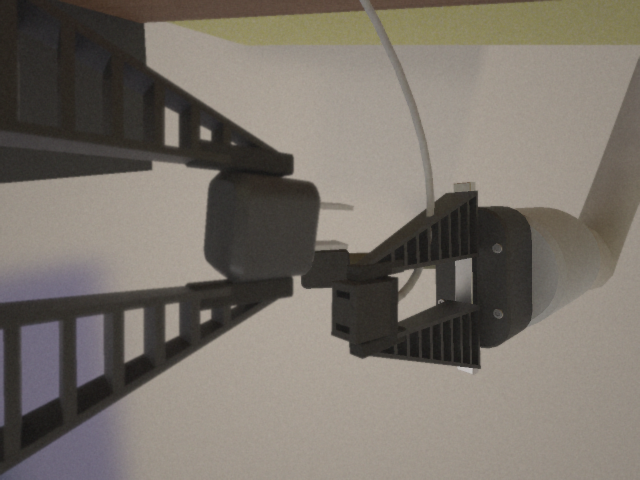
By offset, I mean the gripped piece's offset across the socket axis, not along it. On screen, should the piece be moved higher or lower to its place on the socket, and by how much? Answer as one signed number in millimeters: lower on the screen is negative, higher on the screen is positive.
-29.9 mm
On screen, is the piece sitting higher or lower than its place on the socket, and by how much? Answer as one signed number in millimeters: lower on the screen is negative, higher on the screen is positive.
+29.9 mm
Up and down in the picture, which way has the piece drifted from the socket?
Up
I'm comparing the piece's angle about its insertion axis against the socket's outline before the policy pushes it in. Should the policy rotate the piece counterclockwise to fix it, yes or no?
Yes.
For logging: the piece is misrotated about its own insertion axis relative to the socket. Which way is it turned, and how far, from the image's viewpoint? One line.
clockwise 11 degrees
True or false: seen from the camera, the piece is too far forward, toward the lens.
True
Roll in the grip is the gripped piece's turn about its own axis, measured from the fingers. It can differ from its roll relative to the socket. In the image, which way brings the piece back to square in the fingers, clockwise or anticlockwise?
anticlockwise
